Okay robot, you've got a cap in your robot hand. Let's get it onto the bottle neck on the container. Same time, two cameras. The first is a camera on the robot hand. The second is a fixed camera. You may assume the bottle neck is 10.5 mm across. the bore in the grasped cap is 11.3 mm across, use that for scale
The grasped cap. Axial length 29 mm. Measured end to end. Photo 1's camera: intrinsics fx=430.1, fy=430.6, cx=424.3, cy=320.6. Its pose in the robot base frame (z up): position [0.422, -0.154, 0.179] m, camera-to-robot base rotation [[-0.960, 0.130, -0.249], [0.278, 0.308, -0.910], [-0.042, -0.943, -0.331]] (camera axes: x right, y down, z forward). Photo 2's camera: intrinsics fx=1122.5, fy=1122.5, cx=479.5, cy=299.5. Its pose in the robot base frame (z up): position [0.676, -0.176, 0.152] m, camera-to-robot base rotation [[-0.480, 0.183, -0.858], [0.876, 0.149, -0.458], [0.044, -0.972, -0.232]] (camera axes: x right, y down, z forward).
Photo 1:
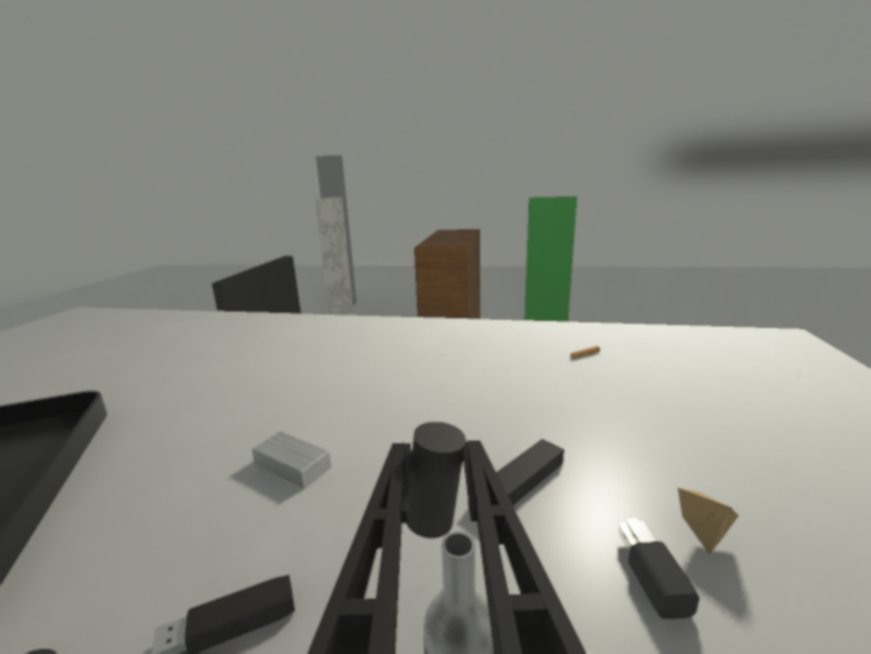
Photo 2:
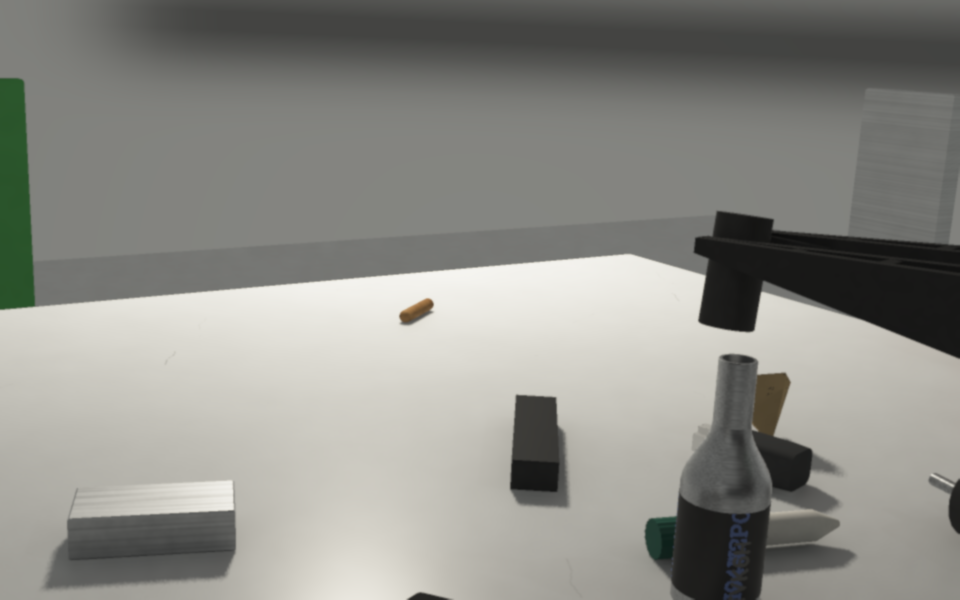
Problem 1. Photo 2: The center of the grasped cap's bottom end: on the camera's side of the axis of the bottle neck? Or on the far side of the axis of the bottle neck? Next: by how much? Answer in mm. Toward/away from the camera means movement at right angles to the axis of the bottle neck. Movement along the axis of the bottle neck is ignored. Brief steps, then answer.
Photo 2: leading end at (725, 326), bottle neck at (738, 358)
Photo 1: leading end at (428, 519), bottle neck at (458, 544)
Let g be the gap along the axis, d the offset away from photo 2's camera, and s the offset to the right in photo 2
s ≈ -4.0 mm
In photo 2 it looks 8.0 mm out along the axis: 0.96 g + 0.27 d = 8.0
In photo 1 it looks -8.6 mm across the axis (right is positive): 0.83 d + 0.56 s = -8.6
Solving: g = 10.5 mm, d = -7.7 mm
Answer: 7.7 mm to the camera's side
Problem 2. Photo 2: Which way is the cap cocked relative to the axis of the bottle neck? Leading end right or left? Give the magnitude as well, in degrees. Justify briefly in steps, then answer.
Leading end at (725, 326)
20 mm back along its center line: (739, 250)
If it were straight, that would be at (733, 251)
The difference has a component of 5.6 px right
At about 3.99 px/mm, that's 5.6 / 3.99 = 1.4 mm
Its upper end leans asin(1.4 / 20) = 4° that way, so its leading end points left
Answer: 4° left
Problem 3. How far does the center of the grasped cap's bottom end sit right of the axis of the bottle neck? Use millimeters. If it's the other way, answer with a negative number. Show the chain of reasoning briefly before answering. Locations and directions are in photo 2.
Leading end at (725, 326), bottle neck at (738, 358)
Gap along the axis ≈ 10.4 mm
Pushed straight on, it lands at (722, 365)
Its miss has a component of 15.6 px left
Scale that way ≈ 3.87 px/mm
Offset = 15.6 / 3.87 = 4.0 mm
Answer: -4.0
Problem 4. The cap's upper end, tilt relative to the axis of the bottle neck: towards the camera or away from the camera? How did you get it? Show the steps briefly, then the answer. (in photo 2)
If it were straight, the cap would be seen about 76° from end-on
It's seen about 83° from end-on
Its upper end leans 83 - 76 = 7° away from the camera, so its leading end points towards the camera
Answer: away
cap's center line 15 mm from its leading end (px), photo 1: (434, 478)
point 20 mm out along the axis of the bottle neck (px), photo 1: (457, 491)
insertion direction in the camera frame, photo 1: [0.04, 0.94, 0.33]
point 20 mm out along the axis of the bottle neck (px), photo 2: (745, 286)
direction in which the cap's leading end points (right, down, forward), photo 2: [-0.14, 0.98, 0.13]
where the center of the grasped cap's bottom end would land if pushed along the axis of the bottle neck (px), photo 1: (430, 546)
